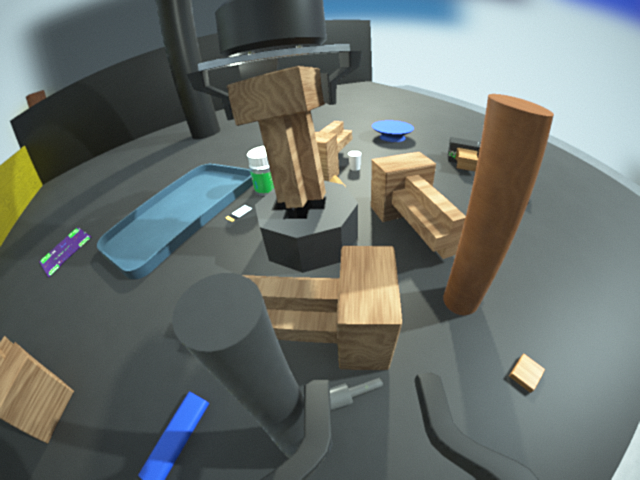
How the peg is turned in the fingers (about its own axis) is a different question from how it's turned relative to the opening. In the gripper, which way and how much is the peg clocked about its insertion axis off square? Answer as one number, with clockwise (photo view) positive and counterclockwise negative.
26°
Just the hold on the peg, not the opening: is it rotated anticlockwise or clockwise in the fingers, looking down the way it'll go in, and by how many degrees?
Clockwise, 26°
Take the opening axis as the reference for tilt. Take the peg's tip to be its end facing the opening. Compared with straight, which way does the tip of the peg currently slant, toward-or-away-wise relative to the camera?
Toward the camera
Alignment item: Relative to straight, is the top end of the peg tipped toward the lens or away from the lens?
The top end is tipped 11° away from the lens.
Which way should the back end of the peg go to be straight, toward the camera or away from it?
Toward the camera, by 11°.
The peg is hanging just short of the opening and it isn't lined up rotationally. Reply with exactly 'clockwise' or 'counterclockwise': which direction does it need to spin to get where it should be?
counterclockwise
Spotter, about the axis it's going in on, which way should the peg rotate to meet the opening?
Counterclockwise
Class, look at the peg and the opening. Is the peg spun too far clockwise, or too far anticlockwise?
clockwise
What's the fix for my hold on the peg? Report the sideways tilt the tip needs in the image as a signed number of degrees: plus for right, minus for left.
-4°
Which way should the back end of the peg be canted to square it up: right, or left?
It should be canted right.
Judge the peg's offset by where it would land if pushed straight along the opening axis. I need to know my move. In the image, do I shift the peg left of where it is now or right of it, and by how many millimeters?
Left of it, 3 mm
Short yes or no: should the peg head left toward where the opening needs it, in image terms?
Yes
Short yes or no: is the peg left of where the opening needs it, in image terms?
No
